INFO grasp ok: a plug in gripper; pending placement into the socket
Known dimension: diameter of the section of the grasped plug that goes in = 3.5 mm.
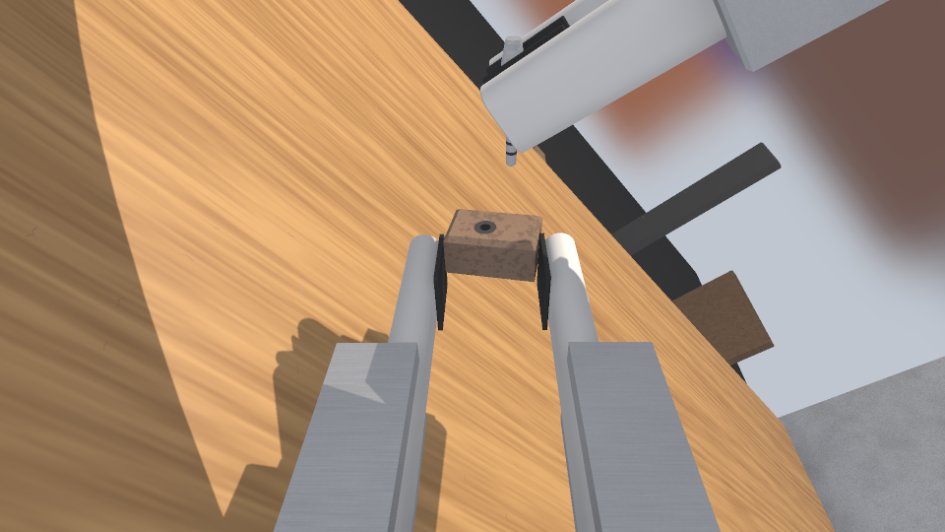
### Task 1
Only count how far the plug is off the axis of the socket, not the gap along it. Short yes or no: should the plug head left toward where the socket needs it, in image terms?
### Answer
Yes
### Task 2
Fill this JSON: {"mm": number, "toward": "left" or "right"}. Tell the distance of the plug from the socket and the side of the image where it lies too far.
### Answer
{"mm": 9.3, "toward": "right"}
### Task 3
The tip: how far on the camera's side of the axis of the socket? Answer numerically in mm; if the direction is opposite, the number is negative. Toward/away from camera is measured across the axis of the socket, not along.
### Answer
-2.0
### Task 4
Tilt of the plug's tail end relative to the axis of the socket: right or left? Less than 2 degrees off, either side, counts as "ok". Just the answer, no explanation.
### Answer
ok
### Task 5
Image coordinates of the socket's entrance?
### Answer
[485, 227]
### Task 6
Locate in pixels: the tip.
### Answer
[511, 164]
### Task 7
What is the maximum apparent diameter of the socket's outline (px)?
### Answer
11 px
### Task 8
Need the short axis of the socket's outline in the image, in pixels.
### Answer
6 px
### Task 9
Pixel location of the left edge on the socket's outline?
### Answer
[479, 227]
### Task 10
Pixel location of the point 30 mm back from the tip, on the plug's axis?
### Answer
[512, 73]
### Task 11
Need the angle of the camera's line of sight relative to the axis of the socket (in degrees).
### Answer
54 degrees
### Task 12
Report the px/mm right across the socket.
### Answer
2.8
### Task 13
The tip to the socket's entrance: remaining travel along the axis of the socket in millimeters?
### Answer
24.0 mm
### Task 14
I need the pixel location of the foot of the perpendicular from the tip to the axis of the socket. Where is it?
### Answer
[483, 168]
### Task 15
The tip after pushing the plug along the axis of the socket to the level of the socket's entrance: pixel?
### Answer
[510, 223]
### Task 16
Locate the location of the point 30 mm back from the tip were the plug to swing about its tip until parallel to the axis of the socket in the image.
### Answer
[511, 73]
